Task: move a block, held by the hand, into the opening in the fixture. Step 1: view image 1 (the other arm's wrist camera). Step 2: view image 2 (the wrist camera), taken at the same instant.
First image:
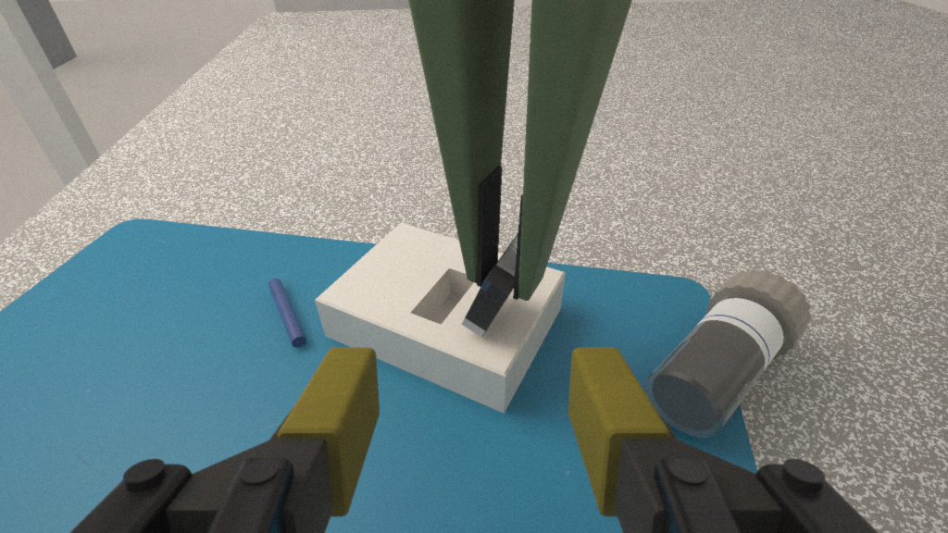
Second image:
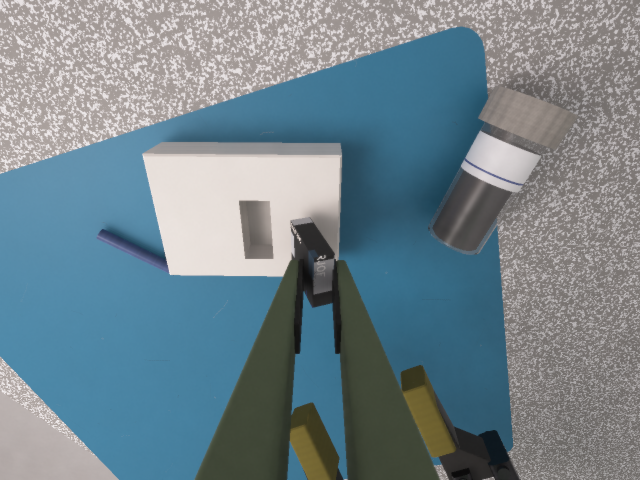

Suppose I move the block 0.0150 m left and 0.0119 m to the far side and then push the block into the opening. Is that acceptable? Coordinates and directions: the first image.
Not yet. Swing the block's rear end 16 degrees left and 15 degrees to the far side, pivoting on its leading end. Then make that move, and push it straight in.
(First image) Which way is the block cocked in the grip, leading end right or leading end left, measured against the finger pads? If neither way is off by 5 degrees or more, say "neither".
Left
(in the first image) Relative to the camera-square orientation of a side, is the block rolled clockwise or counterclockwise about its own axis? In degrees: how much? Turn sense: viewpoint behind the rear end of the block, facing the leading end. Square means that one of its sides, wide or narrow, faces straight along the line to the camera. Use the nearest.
3 degrees clockwise
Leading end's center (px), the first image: [487, 307]
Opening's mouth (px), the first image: [445, 294]
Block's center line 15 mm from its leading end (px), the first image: [500, 284]
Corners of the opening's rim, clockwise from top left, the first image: [449, 268], [477, 277], [441, 324], [410, 312]
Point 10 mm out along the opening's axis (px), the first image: [444, 274]
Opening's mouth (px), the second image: [256, 231]
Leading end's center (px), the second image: [300, 242]
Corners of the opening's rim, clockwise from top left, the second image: [238, 200], [269, 200], [273, 259], [245, 258]
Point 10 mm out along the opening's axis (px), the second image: [252, 242]
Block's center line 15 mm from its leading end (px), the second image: [311, 262]
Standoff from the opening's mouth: 0.0041 m
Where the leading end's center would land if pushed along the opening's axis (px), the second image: [300, 237]
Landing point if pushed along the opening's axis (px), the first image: [487, 315]
